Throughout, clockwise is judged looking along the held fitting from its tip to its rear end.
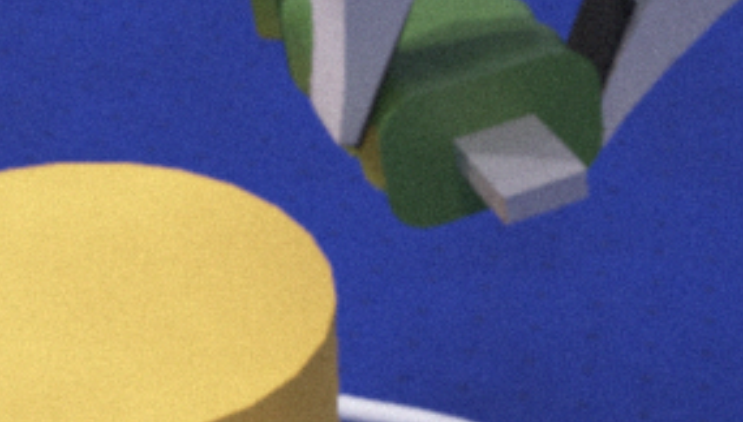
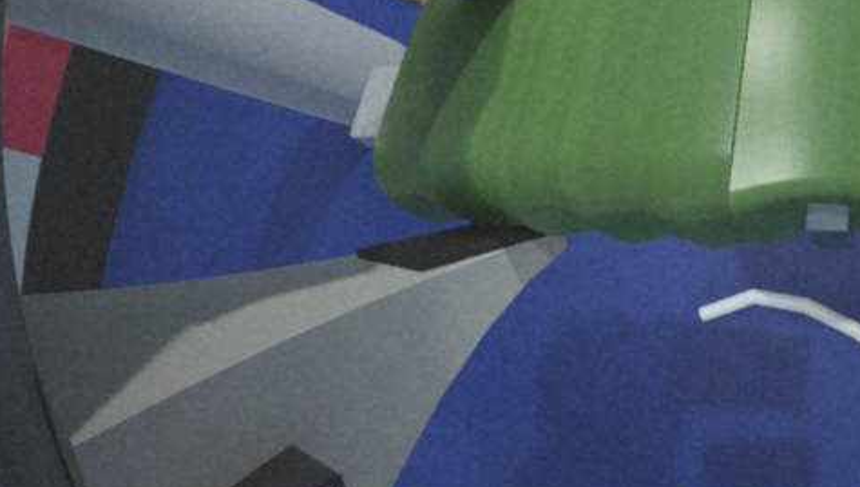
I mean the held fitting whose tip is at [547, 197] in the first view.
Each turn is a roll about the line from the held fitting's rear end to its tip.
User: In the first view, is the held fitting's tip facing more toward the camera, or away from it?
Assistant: Toward

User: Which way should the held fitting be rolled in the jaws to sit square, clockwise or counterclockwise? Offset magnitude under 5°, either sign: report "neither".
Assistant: Clockwise
